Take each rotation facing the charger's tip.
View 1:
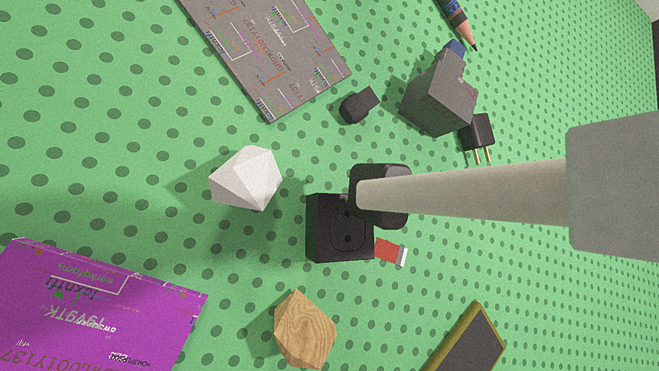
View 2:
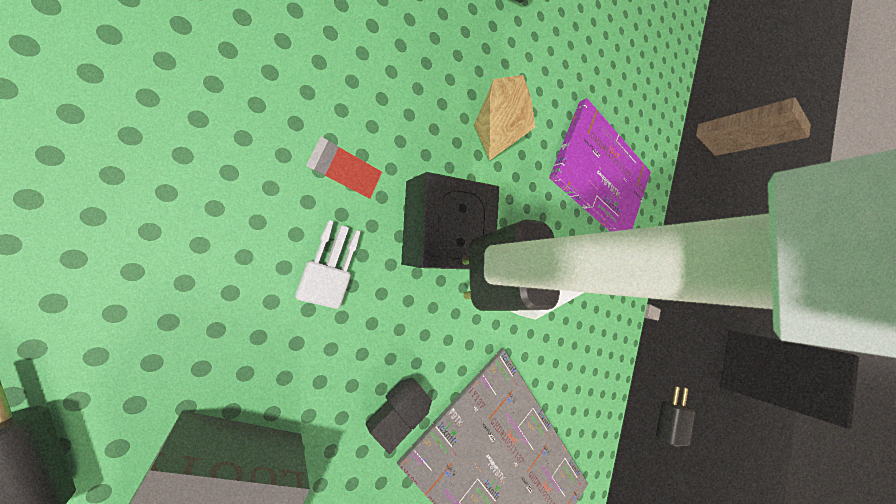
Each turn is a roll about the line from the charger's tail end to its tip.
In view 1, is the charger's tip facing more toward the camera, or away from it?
Away
